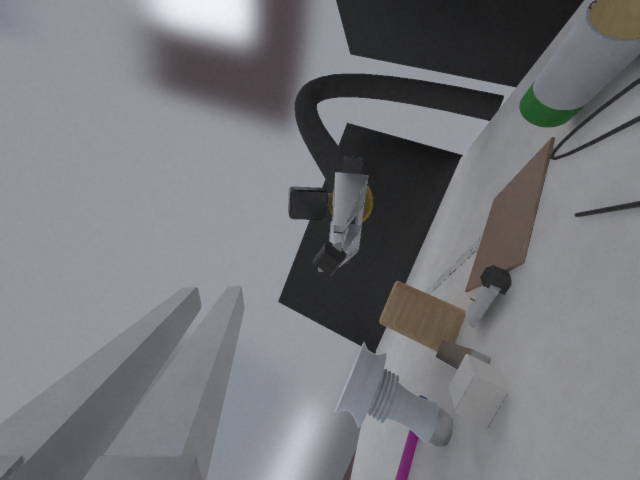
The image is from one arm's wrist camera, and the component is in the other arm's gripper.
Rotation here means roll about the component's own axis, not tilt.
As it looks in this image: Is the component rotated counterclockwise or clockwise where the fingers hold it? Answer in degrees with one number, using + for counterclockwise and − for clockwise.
-29.6
